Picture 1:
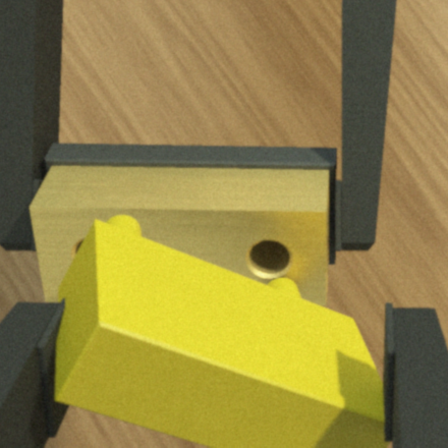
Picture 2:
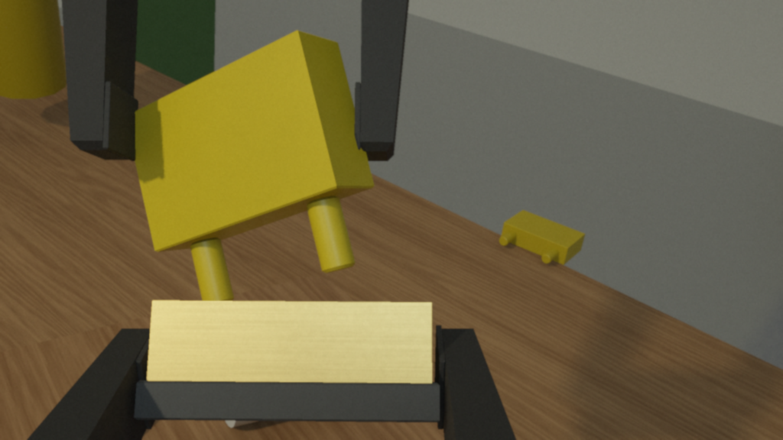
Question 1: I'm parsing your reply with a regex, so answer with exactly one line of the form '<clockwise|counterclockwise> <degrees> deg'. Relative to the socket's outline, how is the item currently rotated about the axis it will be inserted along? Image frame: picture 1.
clockwise 31 deg
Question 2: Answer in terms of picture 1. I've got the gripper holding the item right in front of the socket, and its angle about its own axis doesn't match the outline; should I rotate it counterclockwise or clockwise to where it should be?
Rotate it 31° counterclockwise.
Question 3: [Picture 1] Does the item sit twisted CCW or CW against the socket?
It sits twisted 31° CW.
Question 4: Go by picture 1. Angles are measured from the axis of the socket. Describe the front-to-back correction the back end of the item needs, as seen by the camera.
Leaning away from the camera
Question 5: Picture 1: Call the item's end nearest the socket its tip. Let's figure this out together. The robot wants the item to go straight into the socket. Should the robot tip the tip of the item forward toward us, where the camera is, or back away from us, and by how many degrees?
Forward toward us, 9 degrees.
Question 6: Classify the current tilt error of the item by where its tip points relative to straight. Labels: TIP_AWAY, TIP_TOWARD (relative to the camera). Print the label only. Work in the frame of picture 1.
TIP_AWAY
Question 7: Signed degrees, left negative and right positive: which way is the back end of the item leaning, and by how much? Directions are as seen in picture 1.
+13°
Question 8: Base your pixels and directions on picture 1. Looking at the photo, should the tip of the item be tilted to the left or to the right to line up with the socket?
To the right.
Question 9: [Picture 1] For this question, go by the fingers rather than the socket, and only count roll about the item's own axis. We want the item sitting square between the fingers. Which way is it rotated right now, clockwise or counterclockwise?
Right now it's rotated clockwise, by 30°.
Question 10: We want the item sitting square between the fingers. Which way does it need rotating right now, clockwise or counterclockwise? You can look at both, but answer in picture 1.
It needs rotating counterclockwise, by 30°.
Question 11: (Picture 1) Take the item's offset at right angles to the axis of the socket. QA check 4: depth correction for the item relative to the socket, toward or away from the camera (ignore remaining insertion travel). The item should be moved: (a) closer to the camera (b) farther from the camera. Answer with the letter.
b
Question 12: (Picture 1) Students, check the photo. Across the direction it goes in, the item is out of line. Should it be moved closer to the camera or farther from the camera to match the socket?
Farther
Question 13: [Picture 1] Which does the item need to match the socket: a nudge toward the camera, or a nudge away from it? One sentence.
It needs a nudge away from the camera.
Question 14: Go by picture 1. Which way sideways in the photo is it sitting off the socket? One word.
right
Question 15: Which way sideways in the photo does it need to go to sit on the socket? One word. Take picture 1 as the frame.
left
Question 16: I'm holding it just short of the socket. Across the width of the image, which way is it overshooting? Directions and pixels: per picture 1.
To the right.
